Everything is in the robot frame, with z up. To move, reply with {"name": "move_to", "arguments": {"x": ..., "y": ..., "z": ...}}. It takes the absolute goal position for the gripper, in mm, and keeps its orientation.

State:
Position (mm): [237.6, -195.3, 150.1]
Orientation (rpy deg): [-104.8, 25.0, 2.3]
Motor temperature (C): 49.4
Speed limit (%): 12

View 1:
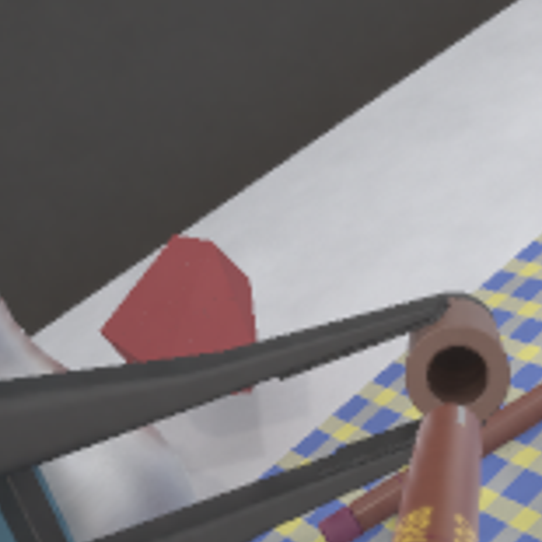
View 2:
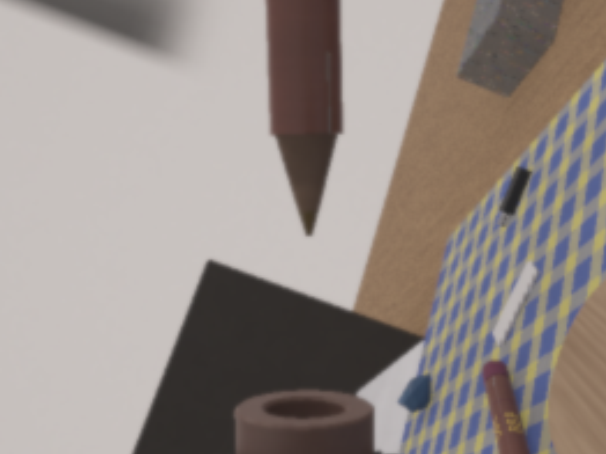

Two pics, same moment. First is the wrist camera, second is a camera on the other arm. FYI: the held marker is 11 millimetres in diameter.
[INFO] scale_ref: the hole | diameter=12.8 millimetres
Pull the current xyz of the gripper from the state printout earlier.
[237.6, -195.3, 150.1]
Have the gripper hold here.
{"name": "move_to", "arguments": {"x": 237.6, "y": -195.3, "z": 150.1}}
